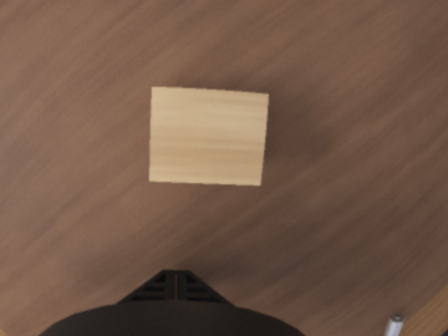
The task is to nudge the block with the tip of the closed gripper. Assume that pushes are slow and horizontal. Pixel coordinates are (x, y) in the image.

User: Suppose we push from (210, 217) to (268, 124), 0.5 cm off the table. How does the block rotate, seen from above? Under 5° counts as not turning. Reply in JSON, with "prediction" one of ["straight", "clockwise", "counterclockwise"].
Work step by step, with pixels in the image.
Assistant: In the image, it goes mostly up.
The center of mass is at (205, 132).
The push's line passes right of the center of mass.
Pushing up, right of the center of mass, turns it counterclockwise.
Answer: {"prediction": "counterclockwise"}
